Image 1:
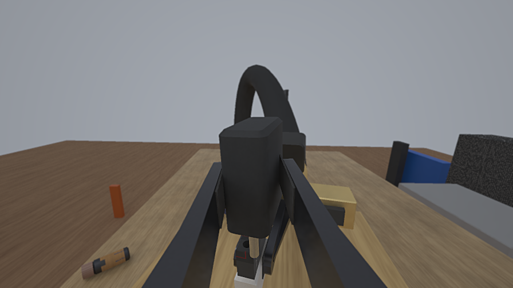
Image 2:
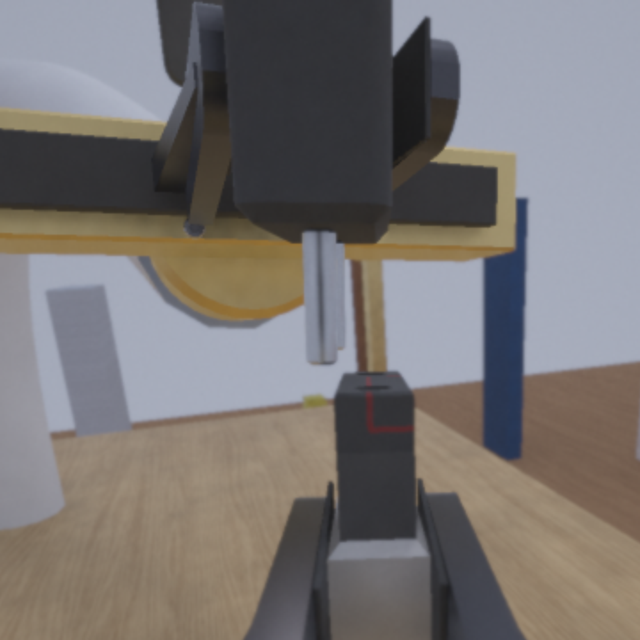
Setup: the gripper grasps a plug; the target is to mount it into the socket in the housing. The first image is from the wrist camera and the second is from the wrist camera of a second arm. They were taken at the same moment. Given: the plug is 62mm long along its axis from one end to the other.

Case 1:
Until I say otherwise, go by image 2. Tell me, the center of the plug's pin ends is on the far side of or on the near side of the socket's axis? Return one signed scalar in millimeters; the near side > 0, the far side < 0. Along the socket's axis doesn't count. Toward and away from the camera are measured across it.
-8.4
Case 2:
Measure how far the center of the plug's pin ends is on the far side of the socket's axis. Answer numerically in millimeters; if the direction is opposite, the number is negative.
8.4
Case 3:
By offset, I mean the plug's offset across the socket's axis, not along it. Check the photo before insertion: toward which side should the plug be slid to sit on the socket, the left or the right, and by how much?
The right, 6.4 mm
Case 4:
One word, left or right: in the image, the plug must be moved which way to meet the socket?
right
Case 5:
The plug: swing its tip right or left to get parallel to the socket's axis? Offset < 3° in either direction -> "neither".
neither
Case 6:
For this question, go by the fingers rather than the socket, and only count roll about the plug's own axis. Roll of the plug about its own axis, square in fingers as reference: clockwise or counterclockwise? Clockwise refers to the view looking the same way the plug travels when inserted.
clockwise
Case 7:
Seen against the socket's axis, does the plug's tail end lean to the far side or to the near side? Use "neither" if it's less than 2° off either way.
near side
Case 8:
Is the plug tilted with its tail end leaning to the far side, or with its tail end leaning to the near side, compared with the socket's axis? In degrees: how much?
near side, 3°
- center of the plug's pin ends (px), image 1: [259, 240]
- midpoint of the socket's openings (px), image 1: [252, 230]
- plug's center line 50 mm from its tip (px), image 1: [256, 148]
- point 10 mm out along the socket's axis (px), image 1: [251, 216]
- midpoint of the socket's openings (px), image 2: [372, 380]
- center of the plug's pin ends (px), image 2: [328, 356]
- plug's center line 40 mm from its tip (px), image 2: [321, 58]
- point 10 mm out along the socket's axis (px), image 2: [370, 307]
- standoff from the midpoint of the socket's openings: 3.0 mm
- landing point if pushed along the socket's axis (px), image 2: [329, 375]
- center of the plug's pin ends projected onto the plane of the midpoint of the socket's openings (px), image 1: [259, 244]
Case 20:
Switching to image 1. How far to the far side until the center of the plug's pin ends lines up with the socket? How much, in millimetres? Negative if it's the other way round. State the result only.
9.8
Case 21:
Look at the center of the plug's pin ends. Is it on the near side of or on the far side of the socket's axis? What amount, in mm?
near side, 9.8 mm
